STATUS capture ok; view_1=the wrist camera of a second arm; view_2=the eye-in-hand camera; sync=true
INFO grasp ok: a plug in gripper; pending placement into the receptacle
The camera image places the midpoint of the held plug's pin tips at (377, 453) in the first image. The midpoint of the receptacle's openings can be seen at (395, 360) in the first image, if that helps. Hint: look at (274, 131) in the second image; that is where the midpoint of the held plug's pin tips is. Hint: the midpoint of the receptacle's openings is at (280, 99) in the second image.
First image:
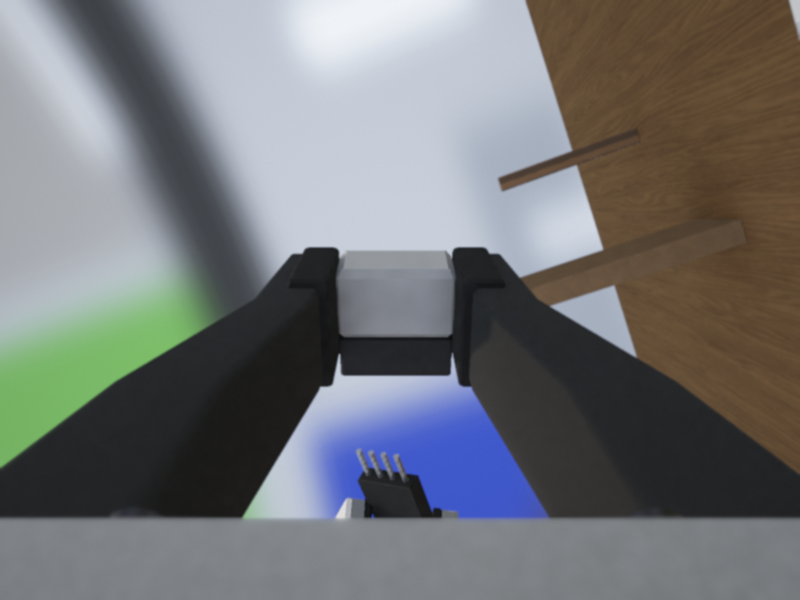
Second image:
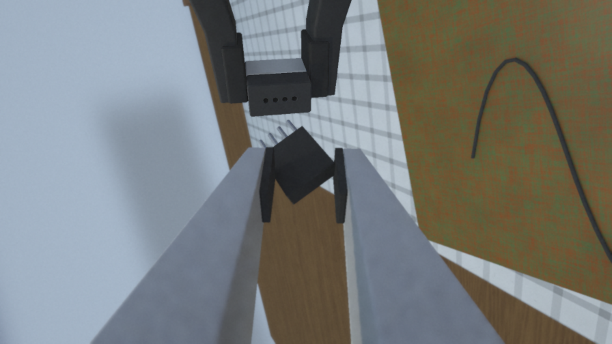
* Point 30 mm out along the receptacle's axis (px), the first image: (395, 465)
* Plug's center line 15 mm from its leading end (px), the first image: (395, 497)
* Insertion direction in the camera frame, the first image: [0.00, -0.89, -0.45]
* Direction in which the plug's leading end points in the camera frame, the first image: [-0.29, -0.85, -0.45]
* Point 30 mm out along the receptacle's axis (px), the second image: (290, 146)
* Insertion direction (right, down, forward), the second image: [-0.16, -0.62, 0.77]
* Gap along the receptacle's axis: 24.4 mm
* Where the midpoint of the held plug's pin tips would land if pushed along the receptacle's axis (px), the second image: (267, 95)
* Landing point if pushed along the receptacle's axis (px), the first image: (375, 366)

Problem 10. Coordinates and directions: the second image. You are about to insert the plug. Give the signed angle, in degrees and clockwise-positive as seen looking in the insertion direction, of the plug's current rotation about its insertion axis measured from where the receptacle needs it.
-27°

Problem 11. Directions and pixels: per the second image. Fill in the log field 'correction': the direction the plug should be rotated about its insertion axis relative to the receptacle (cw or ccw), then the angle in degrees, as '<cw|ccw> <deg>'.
cw 27

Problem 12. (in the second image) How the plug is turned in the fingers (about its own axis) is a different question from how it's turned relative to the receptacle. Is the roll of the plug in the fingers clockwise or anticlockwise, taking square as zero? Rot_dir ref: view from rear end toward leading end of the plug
Anticlockwise

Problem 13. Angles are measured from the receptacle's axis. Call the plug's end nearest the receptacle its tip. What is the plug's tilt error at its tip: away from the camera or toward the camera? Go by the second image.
The tip is off by 3° toward the camera.

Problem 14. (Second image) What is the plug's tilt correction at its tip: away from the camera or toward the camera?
The tip needs 3° away from the camera.

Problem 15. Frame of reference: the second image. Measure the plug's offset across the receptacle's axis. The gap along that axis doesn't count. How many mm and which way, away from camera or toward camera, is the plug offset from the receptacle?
2.7 mm toward the camera.

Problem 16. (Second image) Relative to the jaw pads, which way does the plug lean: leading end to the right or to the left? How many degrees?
27° left

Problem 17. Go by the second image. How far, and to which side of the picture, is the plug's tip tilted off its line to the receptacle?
16° to the left

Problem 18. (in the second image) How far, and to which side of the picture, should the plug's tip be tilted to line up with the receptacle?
16° to the right

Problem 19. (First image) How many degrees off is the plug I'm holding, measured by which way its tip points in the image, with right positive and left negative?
-17°

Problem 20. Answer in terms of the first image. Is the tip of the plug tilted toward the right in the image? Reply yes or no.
no
